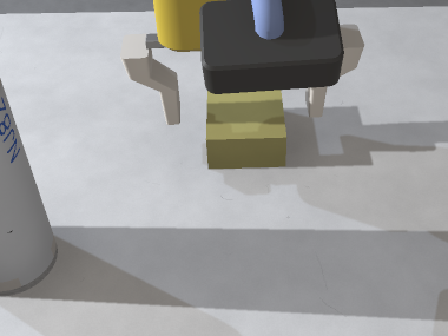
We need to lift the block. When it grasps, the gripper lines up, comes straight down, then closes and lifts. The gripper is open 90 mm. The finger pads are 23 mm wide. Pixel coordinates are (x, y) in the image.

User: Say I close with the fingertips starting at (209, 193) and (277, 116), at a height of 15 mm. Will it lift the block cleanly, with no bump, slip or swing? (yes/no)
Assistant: no
